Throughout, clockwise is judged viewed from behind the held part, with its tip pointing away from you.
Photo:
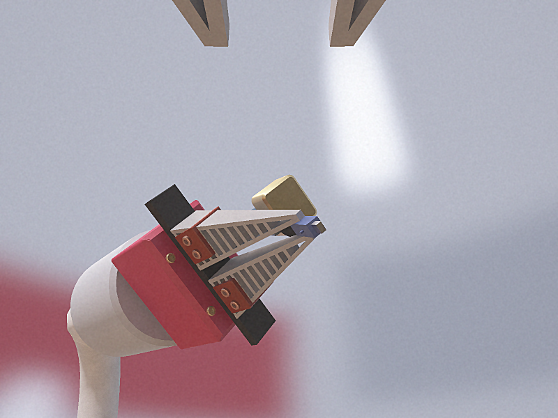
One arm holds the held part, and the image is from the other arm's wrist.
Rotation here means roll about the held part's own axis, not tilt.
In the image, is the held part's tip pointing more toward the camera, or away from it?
toward
